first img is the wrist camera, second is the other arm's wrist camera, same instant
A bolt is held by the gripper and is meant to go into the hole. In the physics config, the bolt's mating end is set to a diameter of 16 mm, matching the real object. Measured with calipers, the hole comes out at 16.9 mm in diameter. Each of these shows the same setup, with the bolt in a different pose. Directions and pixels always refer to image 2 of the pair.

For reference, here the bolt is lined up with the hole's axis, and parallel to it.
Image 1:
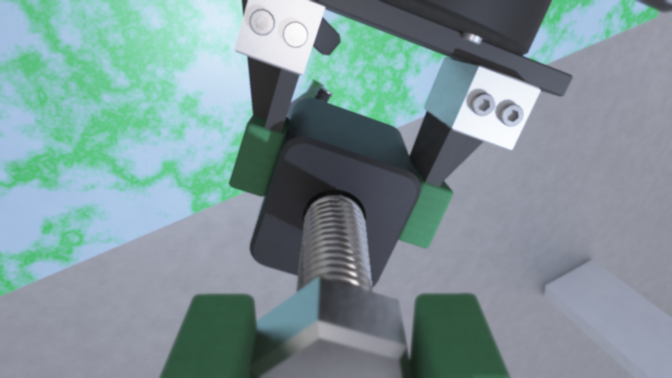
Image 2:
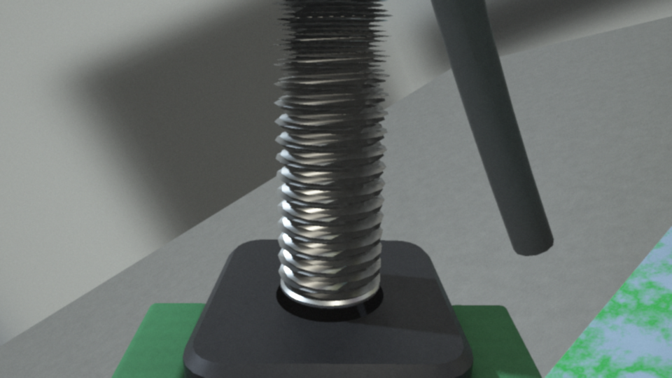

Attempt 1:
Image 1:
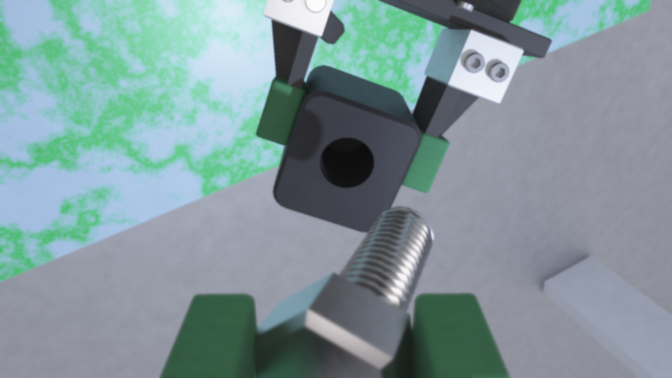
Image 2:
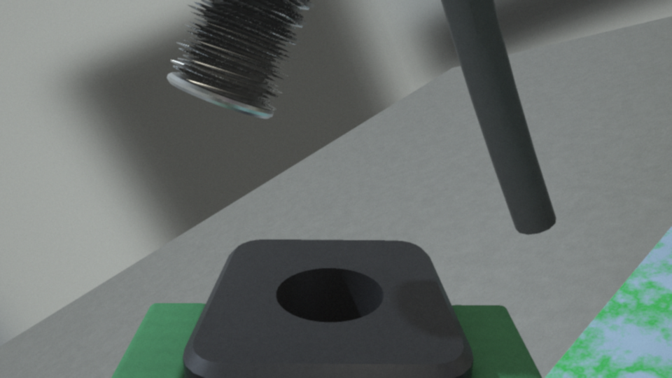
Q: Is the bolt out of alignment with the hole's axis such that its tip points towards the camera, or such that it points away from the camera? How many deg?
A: towards, 3°

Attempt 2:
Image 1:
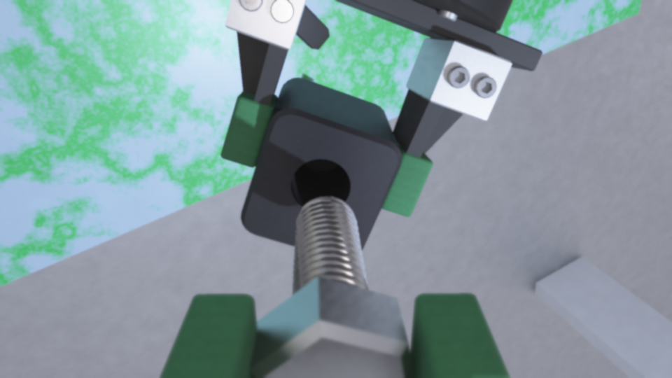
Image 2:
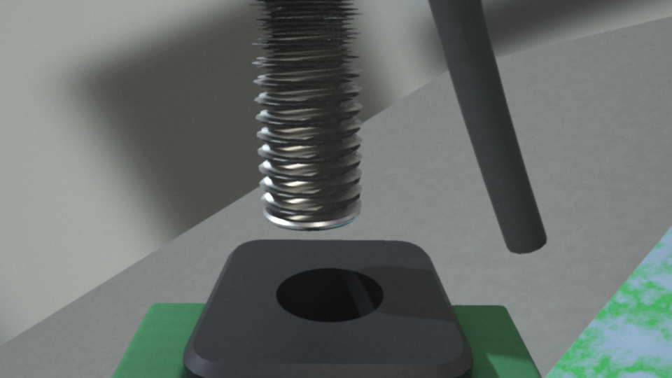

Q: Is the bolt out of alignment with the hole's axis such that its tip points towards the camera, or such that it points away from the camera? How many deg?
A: away, 1°

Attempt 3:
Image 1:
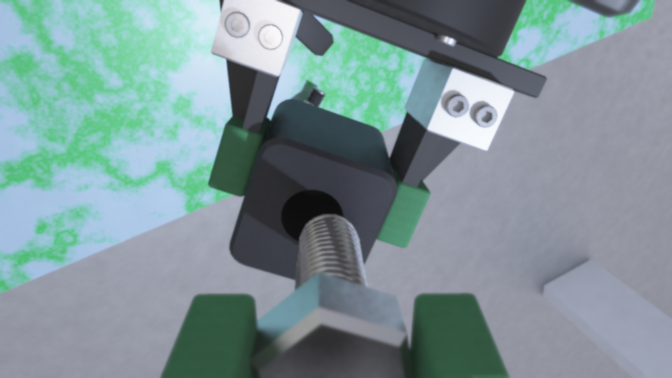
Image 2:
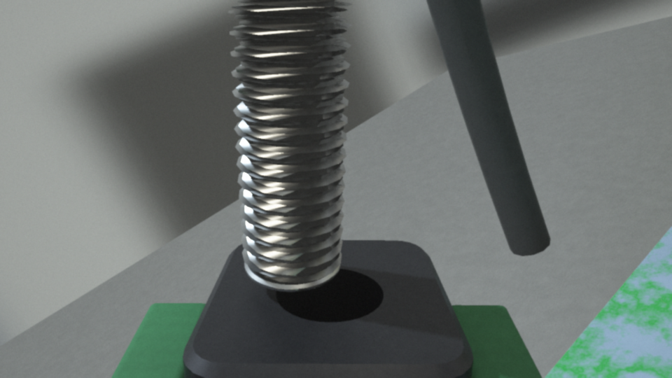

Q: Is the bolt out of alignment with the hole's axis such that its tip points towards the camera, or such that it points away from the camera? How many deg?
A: away, 7°

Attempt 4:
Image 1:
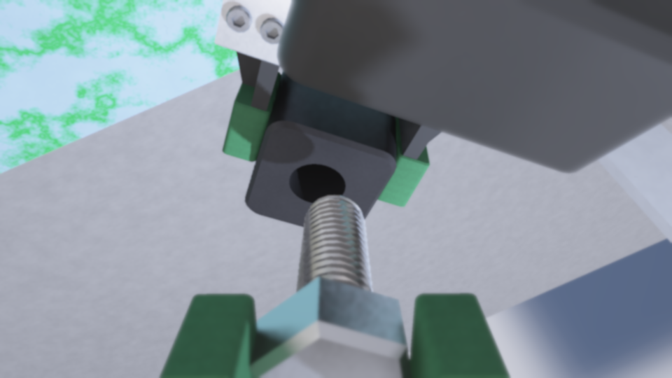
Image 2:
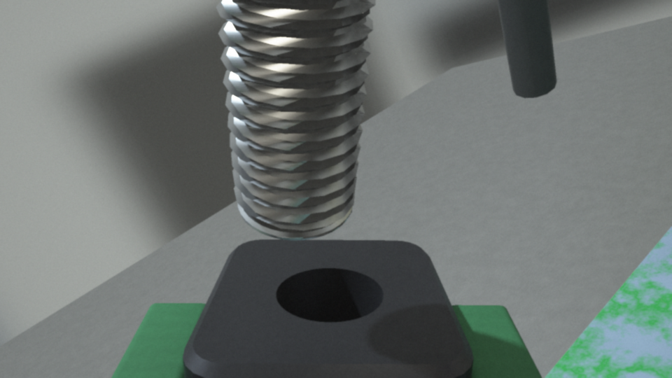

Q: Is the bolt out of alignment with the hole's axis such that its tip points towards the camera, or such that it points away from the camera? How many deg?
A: away, 21°
